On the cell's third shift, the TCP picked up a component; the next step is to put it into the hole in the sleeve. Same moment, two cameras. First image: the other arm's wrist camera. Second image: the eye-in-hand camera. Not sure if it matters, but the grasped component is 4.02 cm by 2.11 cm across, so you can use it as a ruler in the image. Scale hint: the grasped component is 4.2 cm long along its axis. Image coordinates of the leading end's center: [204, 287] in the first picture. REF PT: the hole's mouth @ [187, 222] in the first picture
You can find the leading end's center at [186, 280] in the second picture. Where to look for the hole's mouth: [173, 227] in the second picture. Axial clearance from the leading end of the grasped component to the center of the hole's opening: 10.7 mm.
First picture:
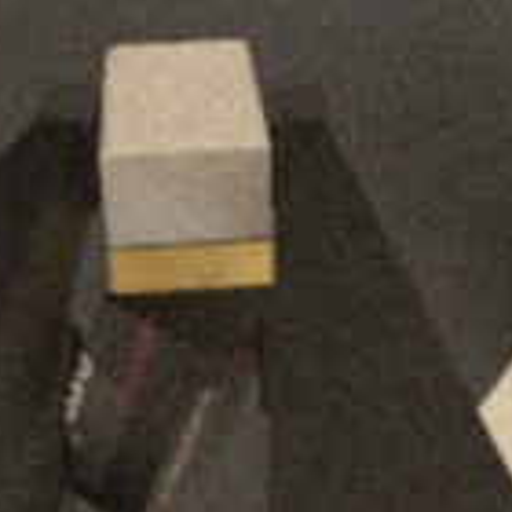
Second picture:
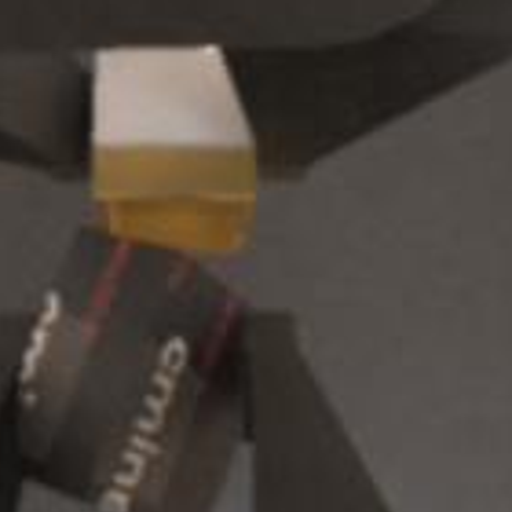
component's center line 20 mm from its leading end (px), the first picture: [172, 372]
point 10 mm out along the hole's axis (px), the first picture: [190, 269]
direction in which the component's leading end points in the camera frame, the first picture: [0.34, -0.88, -0.32]
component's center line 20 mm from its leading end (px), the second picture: [143, 386]
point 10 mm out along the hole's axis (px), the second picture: [172, 281]
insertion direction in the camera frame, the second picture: [0.00, -1.00, 0.10]
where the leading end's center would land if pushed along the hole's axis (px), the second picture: [187, 220]
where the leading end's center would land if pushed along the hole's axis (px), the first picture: [202, 236]
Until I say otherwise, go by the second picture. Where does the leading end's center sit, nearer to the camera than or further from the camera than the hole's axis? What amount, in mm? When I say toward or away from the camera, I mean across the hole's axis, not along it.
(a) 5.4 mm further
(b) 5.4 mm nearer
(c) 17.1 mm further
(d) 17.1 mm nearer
b
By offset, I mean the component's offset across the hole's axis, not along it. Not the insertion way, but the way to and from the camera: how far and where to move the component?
5.4 mm farther from the camera
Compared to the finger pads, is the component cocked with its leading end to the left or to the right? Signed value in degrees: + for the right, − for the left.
21
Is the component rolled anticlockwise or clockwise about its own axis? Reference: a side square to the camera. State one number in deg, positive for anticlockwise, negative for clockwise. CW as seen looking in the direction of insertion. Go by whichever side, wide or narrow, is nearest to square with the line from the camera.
33
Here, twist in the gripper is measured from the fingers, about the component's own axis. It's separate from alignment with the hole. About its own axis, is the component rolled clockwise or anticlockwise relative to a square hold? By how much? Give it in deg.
26° anticlockwise
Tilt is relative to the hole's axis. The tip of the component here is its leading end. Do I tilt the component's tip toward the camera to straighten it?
Yes.
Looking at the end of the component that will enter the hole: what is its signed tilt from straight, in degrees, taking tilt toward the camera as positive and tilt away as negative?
-2°
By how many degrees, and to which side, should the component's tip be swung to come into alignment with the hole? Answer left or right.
21 degrees, left
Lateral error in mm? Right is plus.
2.5 mm
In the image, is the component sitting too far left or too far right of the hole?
Right
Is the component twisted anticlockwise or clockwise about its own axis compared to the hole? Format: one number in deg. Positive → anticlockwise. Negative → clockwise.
30
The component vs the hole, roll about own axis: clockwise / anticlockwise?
anticlockwise
